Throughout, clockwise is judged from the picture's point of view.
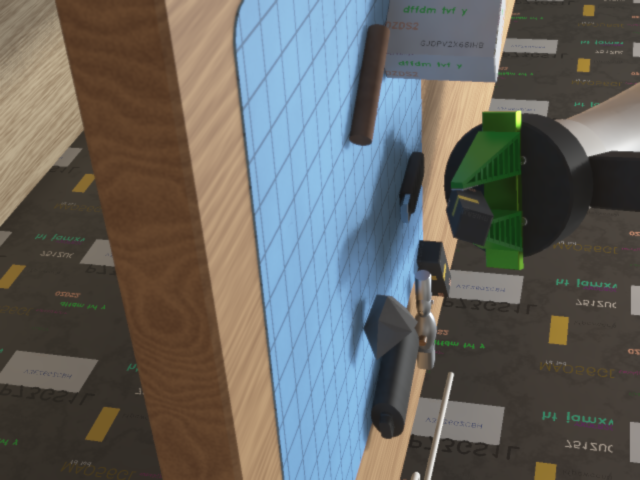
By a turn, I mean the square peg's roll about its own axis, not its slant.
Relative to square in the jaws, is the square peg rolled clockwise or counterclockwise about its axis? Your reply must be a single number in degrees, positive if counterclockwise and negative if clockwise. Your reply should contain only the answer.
-19

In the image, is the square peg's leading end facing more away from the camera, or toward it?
Toward

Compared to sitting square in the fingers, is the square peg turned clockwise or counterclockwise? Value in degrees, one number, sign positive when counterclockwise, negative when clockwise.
-19
